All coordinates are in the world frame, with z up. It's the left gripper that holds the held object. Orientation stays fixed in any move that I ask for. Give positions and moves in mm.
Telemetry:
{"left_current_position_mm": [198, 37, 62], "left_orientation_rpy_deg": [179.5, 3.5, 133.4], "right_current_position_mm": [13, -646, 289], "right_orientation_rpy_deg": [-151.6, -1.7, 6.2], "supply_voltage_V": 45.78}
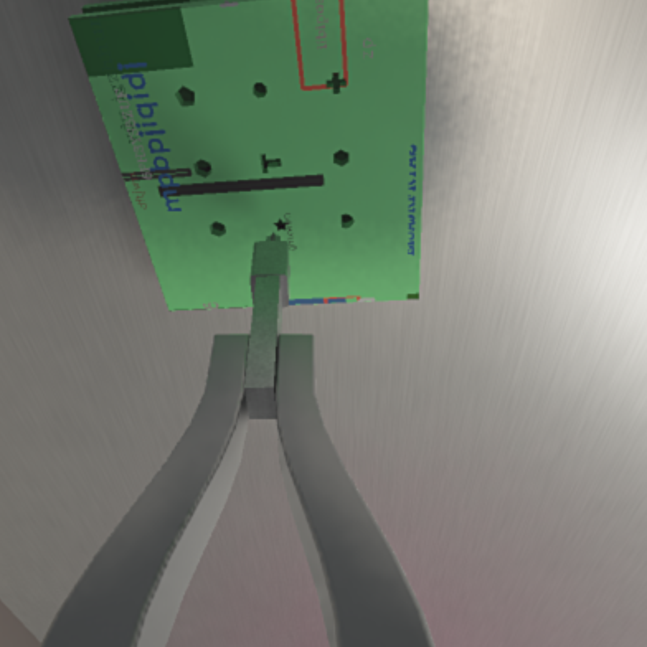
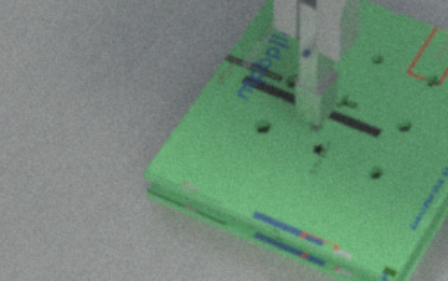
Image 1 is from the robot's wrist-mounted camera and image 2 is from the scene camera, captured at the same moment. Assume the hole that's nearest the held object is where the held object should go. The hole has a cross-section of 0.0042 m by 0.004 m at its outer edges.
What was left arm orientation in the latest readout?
[179.5, 3.5, 133.4]
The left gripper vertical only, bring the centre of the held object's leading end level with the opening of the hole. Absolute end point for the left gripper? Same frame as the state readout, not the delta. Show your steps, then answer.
Now at [198, 37, 62]
Move by [0, 0, -8]
x: 198 + 0 = 198
y: 37 + 0 = 37
z: 62 - 8 = 54
Answer: [198, 37, 54]
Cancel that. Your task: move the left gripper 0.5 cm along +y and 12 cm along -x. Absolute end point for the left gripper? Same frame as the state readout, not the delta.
[78, 42, 62]
